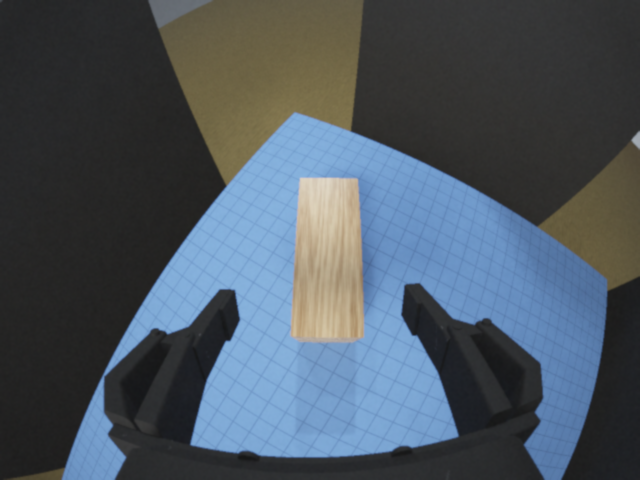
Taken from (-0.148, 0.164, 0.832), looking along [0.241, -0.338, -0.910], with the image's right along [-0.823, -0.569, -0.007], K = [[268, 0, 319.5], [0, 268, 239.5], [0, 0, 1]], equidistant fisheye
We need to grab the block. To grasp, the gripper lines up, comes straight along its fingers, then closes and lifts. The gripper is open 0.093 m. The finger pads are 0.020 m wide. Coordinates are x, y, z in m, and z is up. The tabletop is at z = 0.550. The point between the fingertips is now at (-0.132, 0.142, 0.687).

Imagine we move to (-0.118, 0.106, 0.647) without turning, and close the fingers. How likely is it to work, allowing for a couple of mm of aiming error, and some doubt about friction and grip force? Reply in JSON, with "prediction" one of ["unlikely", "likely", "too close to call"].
{"prediction": "unlikely"}

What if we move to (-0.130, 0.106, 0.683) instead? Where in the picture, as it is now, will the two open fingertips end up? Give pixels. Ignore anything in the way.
(274, 258) and (424, 252)

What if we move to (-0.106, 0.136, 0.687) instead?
(213, 271) and (369, 268)
